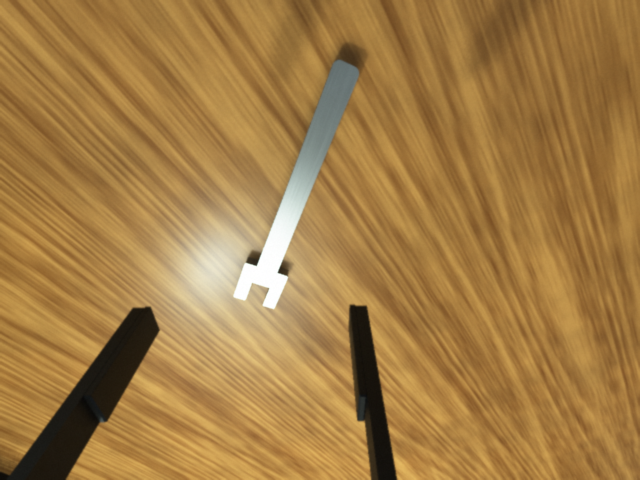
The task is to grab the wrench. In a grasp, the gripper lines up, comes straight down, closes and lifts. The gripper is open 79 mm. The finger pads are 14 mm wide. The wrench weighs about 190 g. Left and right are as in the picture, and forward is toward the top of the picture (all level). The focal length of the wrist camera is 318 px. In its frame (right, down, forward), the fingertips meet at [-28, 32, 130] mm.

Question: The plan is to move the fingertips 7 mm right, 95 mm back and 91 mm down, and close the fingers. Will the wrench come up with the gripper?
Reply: No
